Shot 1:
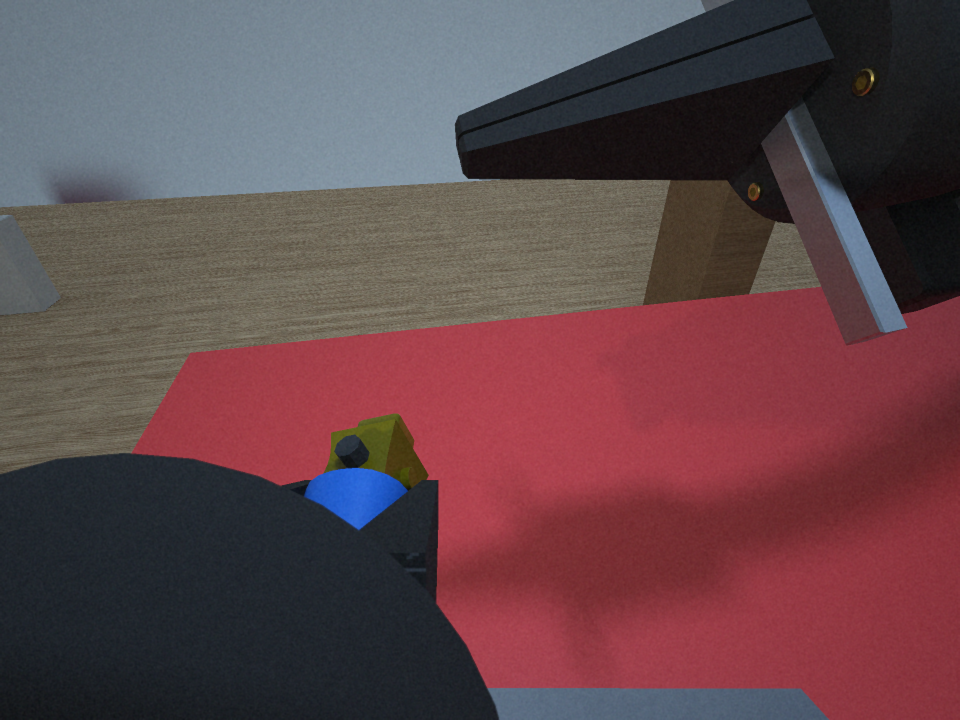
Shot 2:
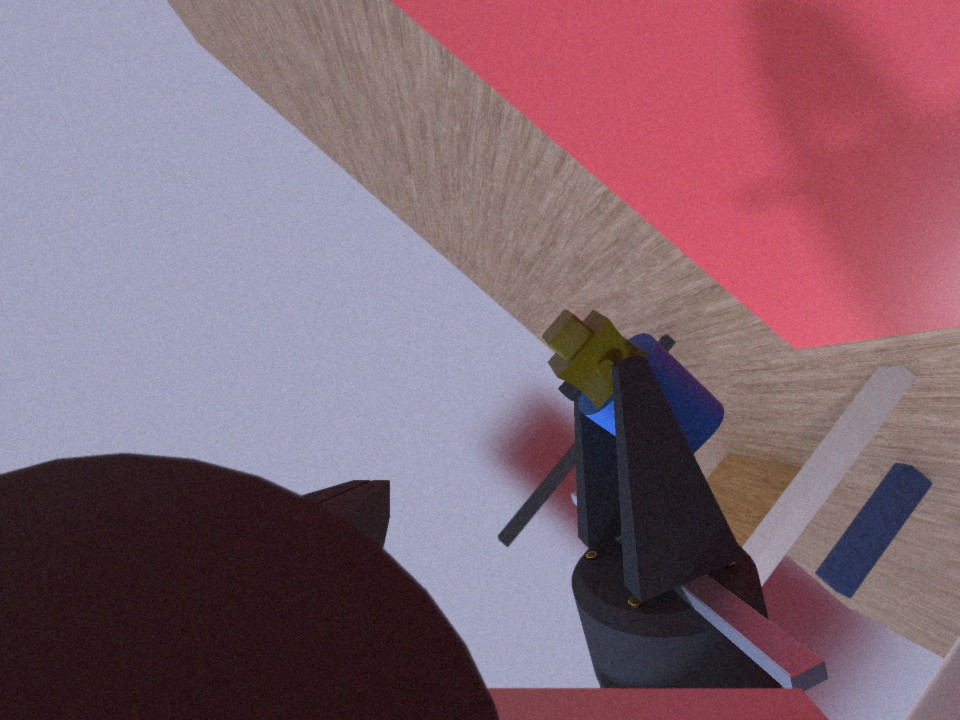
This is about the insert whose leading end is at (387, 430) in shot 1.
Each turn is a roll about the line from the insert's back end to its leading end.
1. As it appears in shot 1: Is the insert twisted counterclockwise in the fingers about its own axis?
Yes
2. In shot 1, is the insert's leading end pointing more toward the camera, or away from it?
Away
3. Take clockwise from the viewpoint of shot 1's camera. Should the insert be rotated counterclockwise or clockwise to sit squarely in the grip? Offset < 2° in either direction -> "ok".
Clockwise
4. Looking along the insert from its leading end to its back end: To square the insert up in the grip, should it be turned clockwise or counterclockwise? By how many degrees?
16° counterclockwise
